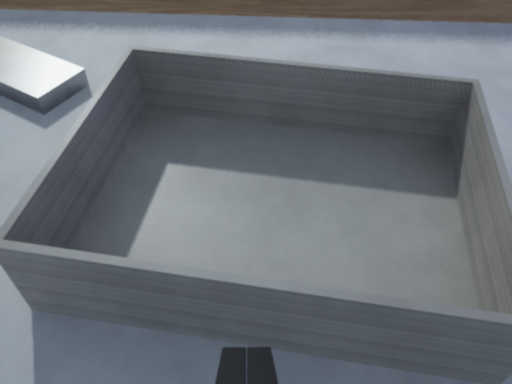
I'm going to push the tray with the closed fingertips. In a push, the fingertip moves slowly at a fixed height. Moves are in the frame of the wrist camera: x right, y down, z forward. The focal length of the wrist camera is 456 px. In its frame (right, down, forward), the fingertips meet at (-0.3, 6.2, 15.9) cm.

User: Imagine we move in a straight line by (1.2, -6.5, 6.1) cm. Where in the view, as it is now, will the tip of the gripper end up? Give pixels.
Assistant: (274, 185)

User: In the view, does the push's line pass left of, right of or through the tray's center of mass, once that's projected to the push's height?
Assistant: Through it

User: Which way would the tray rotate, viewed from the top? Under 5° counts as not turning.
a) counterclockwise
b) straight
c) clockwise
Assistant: b
